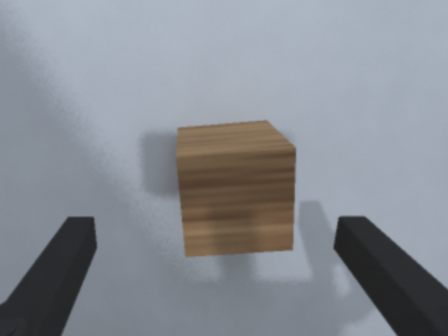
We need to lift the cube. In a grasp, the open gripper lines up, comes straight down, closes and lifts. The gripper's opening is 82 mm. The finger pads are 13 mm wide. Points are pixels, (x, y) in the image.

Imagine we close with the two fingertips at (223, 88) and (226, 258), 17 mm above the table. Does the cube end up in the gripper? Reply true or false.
true
